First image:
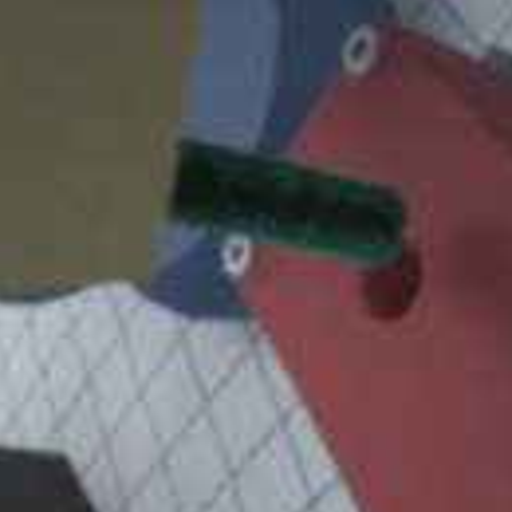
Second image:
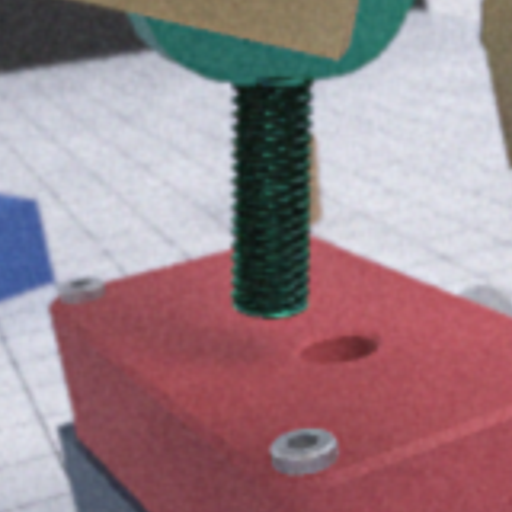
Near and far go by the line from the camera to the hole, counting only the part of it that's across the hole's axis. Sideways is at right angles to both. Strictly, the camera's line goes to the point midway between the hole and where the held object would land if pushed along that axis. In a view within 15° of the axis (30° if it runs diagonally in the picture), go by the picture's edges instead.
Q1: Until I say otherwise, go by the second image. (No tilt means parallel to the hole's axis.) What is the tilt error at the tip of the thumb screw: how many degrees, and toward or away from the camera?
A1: 2° away from the camera

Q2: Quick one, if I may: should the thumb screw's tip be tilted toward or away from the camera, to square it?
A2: Toward

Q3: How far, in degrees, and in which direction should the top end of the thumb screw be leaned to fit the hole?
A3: 9° to the left

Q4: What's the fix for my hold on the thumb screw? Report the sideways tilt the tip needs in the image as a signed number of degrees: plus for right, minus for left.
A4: 9°

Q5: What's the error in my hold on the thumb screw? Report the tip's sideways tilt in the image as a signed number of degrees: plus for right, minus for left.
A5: -9°

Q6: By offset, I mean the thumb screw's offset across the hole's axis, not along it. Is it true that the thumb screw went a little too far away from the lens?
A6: No

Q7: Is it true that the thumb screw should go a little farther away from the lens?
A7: Yes

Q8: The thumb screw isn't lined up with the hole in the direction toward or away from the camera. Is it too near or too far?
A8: Too near

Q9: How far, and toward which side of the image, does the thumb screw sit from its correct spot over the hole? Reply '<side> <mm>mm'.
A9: left 7.8mm

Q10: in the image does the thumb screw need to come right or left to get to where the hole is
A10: right

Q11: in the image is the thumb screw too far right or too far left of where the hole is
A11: too far left
